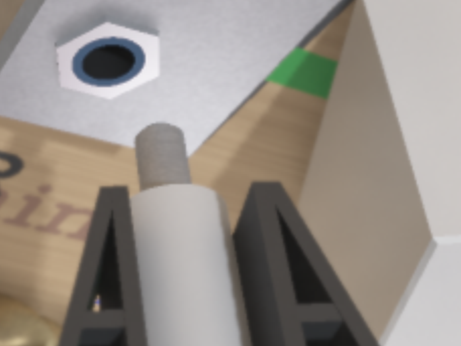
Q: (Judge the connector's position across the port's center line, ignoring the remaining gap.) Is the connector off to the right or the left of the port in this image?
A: The right
